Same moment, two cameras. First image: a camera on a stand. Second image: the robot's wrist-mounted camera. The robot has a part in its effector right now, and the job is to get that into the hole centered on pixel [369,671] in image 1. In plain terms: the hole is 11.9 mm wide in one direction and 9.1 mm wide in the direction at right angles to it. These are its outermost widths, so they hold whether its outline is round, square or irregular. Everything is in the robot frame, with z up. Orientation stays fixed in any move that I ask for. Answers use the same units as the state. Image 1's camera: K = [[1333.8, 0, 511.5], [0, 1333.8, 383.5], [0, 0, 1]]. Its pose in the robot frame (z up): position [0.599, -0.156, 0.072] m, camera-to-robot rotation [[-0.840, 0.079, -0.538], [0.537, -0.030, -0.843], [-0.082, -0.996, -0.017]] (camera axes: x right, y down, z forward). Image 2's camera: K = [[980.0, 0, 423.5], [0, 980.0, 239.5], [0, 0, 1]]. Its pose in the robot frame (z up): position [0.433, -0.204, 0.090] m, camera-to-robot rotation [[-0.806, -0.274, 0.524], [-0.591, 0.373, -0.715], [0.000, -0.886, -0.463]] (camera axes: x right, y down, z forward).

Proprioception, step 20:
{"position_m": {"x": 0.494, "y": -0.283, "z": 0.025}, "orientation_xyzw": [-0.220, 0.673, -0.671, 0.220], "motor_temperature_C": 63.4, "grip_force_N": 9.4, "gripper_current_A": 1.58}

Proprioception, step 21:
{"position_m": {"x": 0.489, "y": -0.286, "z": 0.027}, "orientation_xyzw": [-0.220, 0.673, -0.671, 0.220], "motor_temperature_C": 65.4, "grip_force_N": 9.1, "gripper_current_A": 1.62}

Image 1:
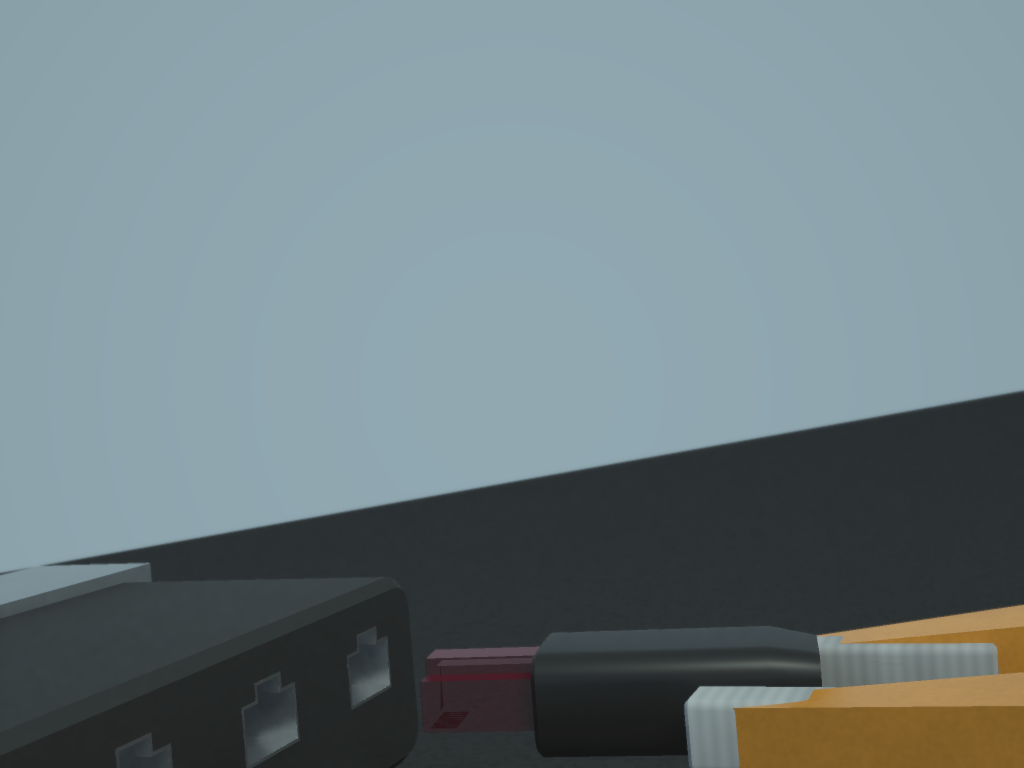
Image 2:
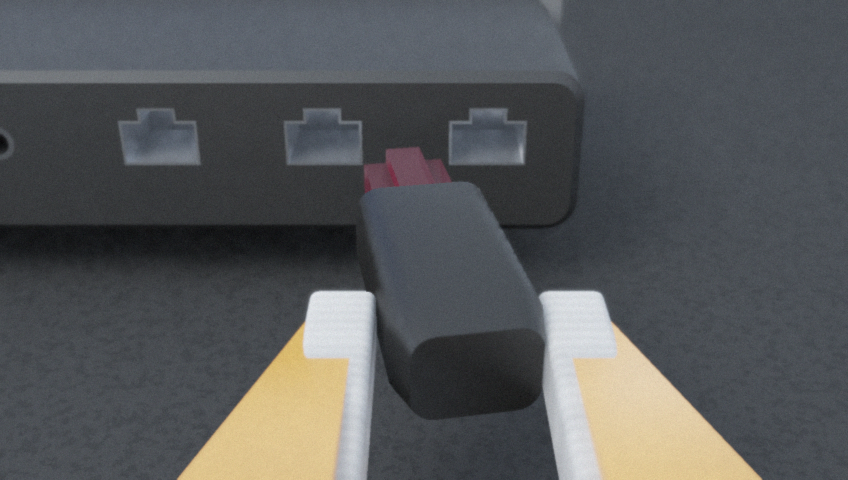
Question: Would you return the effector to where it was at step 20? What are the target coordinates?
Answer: {"x": 0.494, "y": -0.283, "z": 0.025}
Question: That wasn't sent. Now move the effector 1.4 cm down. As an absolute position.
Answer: {"x": 0.489, "y": -0.286, "z": 0.013}
